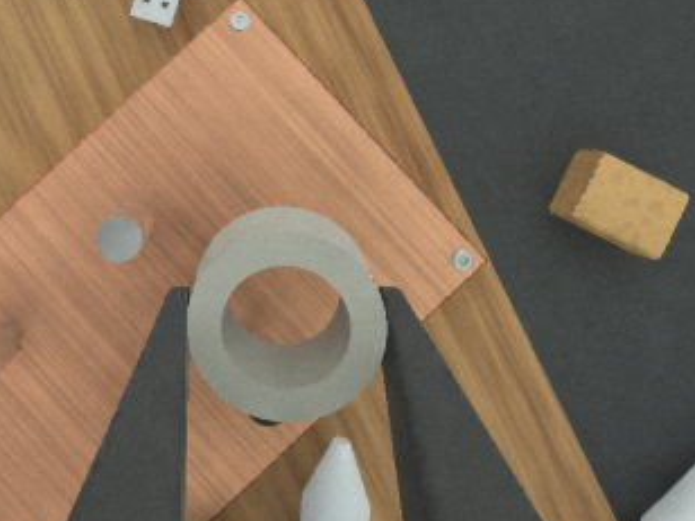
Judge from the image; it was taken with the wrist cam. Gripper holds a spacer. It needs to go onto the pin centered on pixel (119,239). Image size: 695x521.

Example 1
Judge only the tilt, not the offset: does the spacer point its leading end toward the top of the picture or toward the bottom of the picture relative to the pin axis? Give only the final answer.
up

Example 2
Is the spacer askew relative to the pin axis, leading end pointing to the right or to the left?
right

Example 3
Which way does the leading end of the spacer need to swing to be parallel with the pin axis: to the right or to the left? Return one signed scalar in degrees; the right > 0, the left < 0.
-4.3
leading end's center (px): [282, 290]
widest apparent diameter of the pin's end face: 47 px
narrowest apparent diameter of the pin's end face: 46 px
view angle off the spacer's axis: 22.3°
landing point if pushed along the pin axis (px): [260, 236]
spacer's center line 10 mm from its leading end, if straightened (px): [290, 310]
